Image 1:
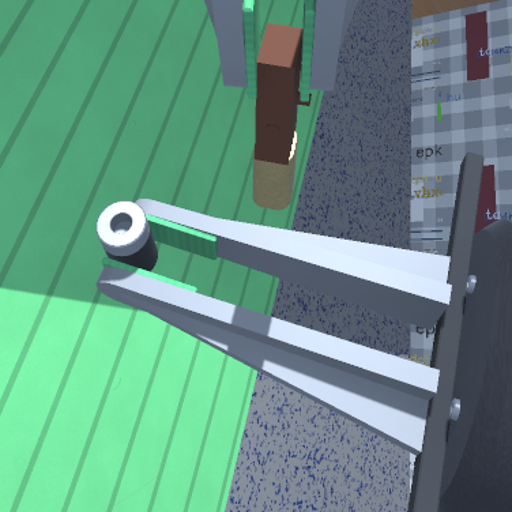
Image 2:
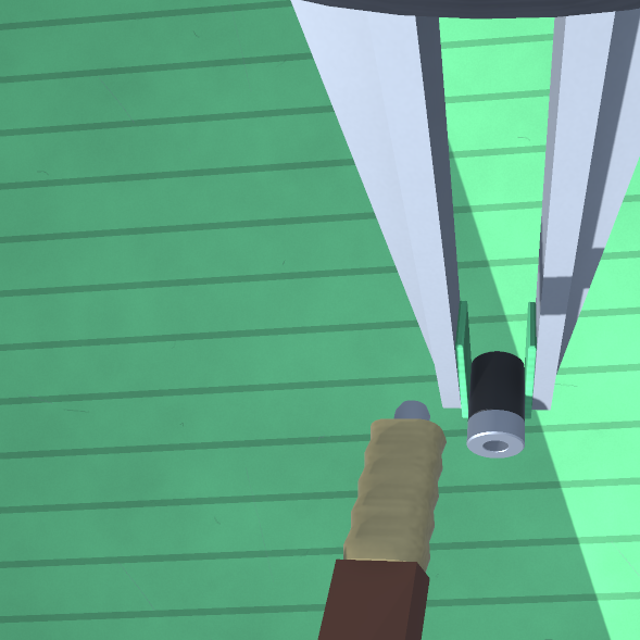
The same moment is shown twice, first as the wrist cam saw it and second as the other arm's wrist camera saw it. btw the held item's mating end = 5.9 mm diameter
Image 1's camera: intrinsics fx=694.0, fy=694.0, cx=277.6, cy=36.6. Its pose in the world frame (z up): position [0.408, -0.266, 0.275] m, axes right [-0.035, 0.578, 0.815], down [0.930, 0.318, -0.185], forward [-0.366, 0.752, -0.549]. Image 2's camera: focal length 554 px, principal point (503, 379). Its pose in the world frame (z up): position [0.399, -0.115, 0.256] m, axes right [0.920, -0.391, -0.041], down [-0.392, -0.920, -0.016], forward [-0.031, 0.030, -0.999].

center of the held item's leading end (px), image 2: (414, 407)
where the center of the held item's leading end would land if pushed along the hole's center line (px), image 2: (421, 345)
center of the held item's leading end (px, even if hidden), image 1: (273, 199)
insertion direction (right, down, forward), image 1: [0.01, 0.65, 0.76]
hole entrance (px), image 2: (495, 446)
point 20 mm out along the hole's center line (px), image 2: (493, 526)
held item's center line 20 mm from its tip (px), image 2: (393, 520)
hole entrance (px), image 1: (121, 223)

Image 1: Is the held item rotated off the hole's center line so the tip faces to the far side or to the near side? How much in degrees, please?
1.5 degrees to the near side
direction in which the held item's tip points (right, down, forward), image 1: [-0.03, 0.68, 0.73]
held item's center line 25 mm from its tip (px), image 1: (275, 147)
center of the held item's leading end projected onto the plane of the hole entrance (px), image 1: (273, 220)
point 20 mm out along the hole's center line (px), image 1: (107, 189)
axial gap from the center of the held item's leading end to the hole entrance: 13.0 mm
